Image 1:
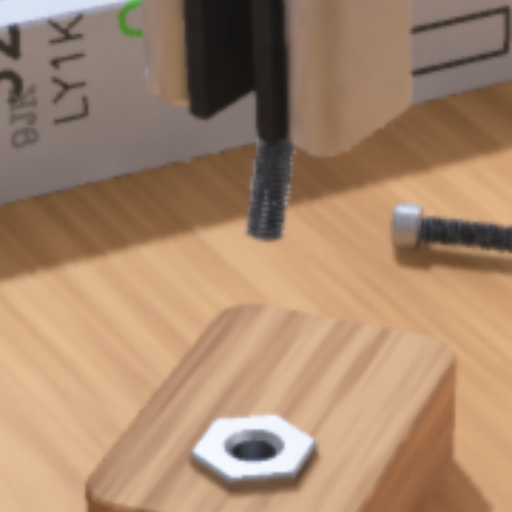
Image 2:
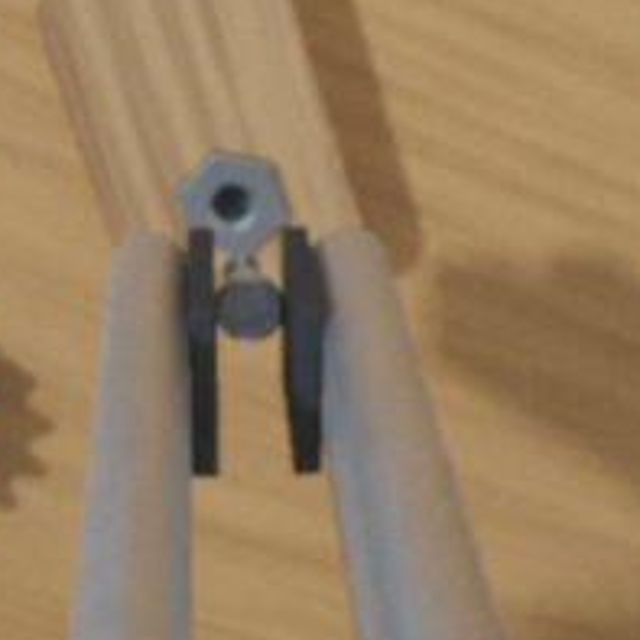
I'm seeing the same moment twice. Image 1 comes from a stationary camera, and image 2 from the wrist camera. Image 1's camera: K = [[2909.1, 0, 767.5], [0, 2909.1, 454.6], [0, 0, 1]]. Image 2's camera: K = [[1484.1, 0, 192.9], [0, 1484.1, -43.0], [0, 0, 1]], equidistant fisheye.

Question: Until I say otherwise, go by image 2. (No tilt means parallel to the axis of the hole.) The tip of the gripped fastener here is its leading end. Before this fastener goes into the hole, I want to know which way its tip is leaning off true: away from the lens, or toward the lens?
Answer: Away from the lens
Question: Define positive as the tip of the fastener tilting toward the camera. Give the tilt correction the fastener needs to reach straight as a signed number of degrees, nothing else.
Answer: 11.9
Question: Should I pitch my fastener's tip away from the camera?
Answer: No.
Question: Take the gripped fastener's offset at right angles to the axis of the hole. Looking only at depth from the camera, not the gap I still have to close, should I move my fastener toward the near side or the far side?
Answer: Toward the far side.
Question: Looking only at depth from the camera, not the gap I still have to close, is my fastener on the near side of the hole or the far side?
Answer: It's on the near side.
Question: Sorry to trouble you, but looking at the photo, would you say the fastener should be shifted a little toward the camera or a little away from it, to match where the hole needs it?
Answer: away
